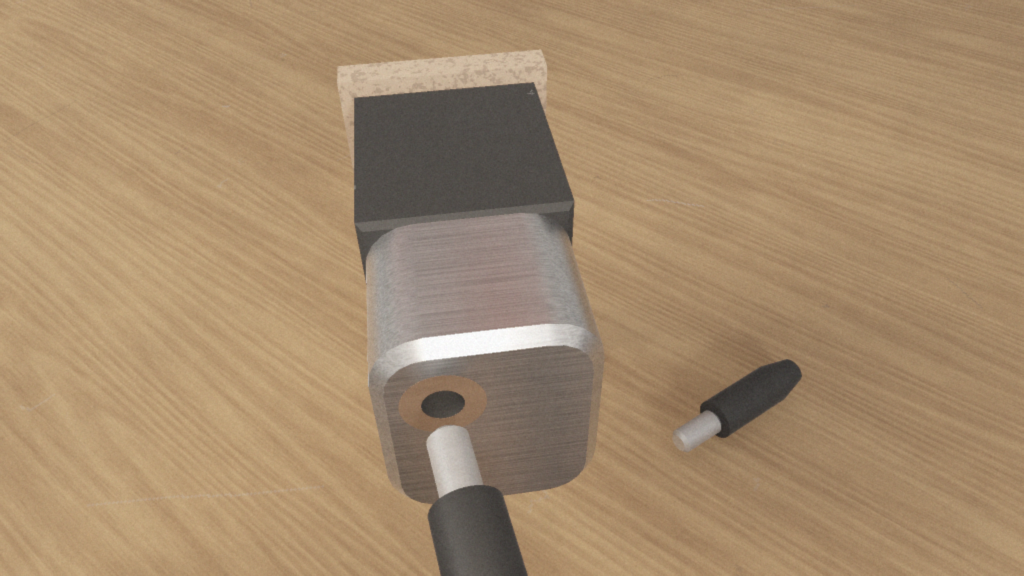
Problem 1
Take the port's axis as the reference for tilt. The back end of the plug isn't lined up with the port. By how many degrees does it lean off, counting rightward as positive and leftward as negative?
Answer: +7°
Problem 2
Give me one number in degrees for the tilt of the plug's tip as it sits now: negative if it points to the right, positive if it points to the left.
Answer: +7°
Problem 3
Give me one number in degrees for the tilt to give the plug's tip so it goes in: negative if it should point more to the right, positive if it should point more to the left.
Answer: -7°
